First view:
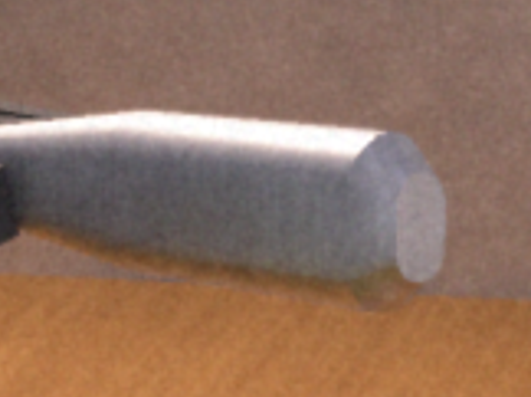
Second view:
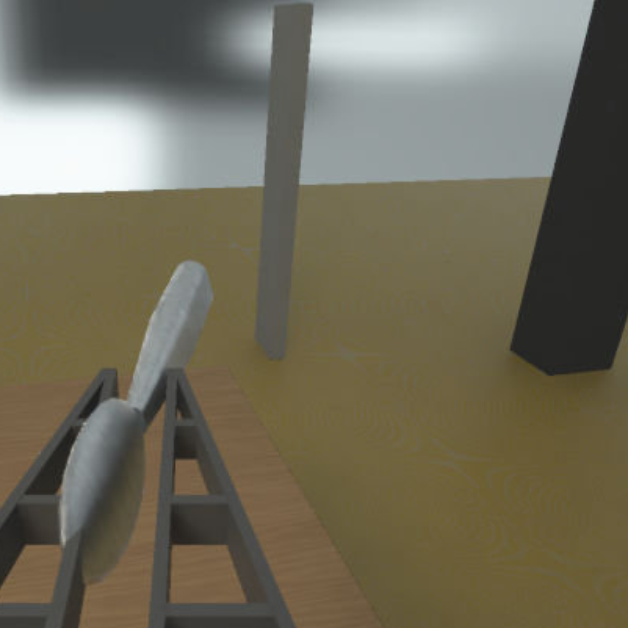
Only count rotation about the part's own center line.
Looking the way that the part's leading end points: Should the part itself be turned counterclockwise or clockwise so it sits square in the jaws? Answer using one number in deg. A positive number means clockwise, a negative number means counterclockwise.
15

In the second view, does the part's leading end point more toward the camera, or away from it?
away

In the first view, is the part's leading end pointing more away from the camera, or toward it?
toward

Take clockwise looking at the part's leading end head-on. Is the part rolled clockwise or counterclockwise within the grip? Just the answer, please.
clockwise

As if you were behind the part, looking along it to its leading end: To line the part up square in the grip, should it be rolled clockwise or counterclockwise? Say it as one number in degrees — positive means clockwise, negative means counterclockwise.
15

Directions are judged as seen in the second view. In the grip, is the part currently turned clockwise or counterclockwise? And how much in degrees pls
counterclockwise, 15 degrees
